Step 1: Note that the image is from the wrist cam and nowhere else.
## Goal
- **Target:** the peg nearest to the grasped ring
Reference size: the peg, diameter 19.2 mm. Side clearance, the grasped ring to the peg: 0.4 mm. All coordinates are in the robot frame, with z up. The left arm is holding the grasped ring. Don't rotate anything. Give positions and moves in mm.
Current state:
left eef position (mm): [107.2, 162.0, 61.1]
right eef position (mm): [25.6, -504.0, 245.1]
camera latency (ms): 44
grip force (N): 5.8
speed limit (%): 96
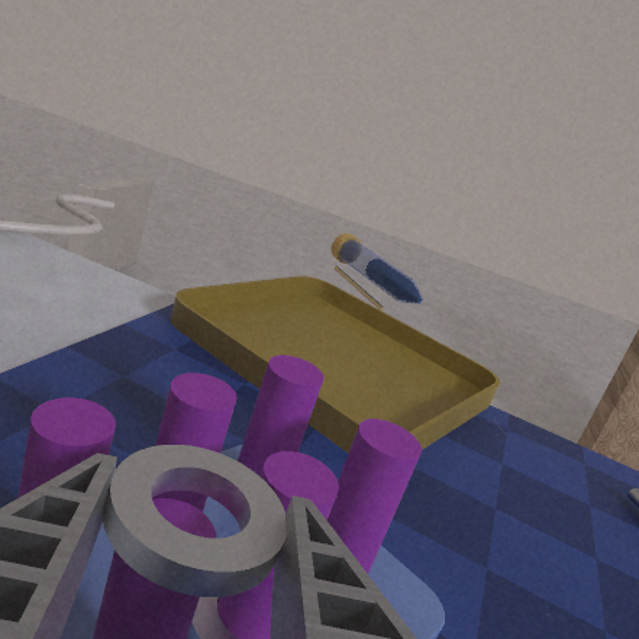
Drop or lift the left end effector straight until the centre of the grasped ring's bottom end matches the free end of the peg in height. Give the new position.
[107.2, 162.0, 58.0]
